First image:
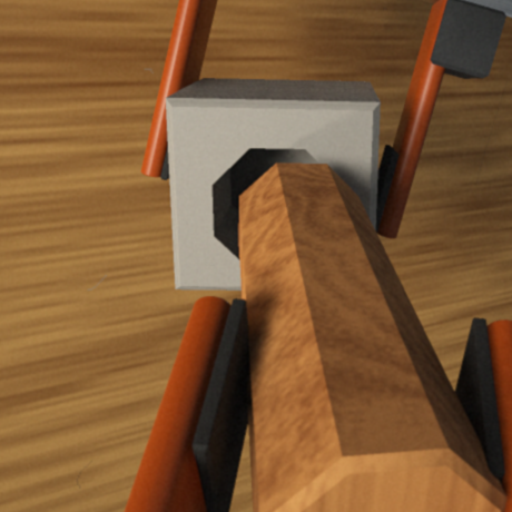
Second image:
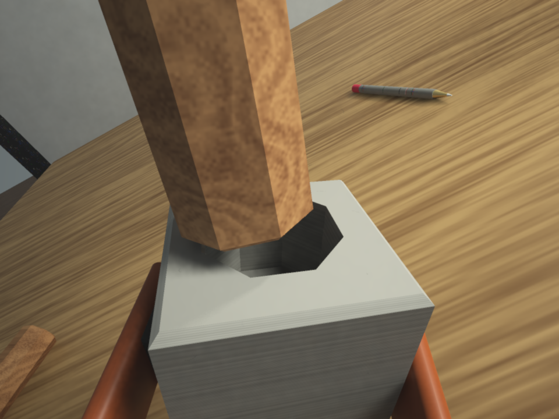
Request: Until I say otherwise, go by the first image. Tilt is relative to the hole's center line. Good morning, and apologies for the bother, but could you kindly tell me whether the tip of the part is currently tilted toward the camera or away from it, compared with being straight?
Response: Toward

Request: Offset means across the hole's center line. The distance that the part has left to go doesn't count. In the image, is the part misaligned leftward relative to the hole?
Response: No

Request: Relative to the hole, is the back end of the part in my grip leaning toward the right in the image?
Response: Yes

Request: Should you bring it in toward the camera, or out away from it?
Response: Out away from it
